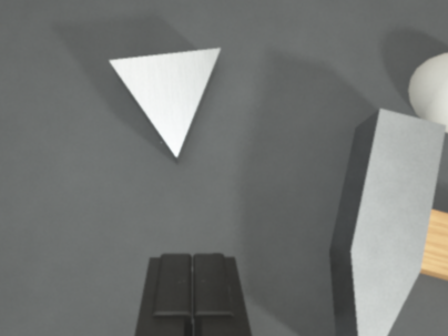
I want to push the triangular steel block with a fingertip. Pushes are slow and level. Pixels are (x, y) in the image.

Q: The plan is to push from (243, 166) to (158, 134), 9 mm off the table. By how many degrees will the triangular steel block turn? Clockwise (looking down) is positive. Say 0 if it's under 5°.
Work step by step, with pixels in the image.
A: In the image, it goes mostly left.
The center of mass is at (169, 95).
The push's line passes below the center of mass.
Pushing left, below the center of mass, turns it clockwise.
Answer: 47
